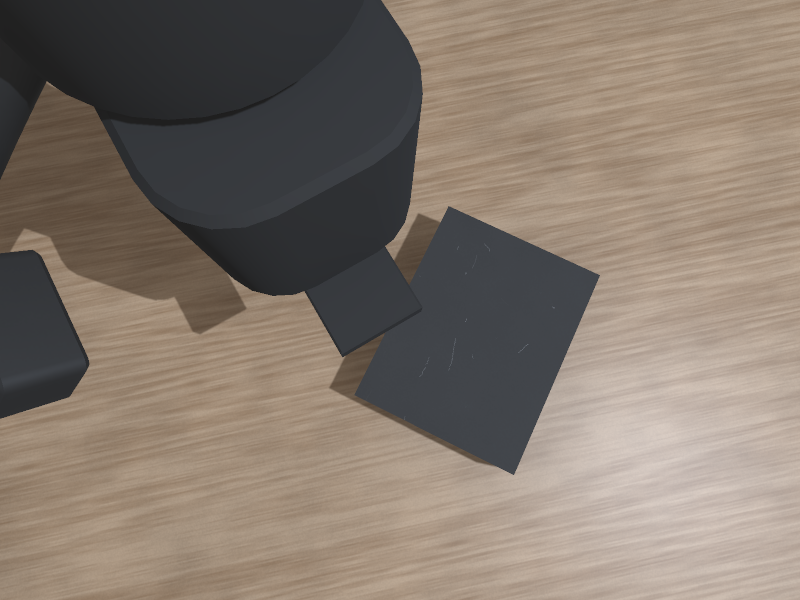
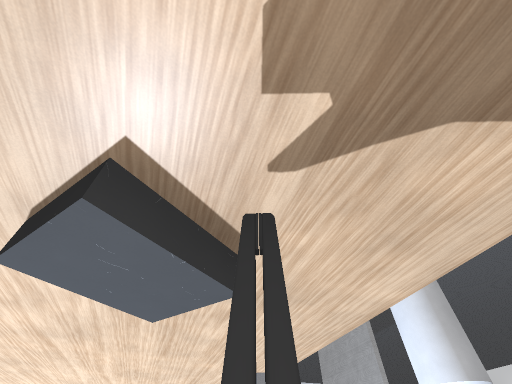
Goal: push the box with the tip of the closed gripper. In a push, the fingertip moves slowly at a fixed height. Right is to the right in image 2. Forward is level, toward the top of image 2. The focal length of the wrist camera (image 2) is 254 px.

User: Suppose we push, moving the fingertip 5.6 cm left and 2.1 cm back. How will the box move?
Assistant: It slides, and turns counterclockwise by about 15° (seen from above).

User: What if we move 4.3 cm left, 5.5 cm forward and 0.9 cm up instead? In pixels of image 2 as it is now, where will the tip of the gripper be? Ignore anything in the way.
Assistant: (68, 84)
